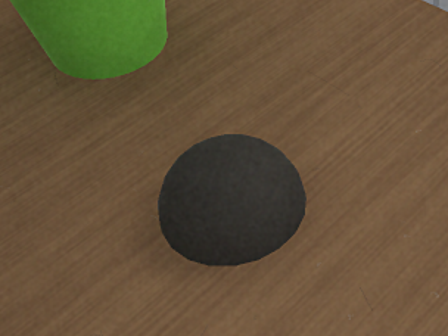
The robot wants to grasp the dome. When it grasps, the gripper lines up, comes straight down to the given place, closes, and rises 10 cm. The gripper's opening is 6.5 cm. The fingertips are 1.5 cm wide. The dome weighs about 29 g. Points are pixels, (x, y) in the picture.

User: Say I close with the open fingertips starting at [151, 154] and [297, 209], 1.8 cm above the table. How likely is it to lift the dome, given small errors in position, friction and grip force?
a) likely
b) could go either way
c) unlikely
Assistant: c
